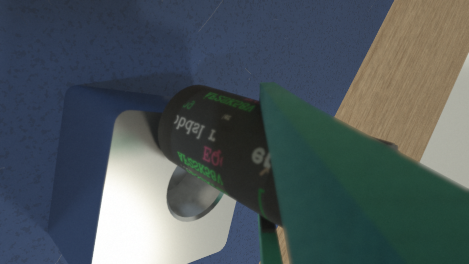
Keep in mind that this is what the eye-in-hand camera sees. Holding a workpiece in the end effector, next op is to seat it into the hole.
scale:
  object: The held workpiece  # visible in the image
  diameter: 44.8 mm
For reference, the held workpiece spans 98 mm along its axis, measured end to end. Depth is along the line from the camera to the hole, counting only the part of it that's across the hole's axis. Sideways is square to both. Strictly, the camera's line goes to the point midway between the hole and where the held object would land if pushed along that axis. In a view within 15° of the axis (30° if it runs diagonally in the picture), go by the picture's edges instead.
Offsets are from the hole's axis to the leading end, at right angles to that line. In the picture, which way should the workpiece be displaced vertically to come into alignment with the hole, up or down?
Down
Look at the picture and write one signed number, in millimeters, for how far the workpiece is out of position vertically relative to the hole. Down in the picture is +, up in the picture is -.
-27 mm
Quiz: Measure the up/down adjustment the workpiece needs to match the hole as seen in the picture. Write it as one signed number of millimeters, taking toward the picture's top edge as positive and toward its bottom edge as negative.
-27 mm
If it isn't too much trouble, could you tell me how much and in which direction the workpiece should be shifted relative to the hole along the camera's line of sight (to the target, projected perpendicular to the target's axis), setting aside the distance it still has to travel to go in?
32 mm away from the camera
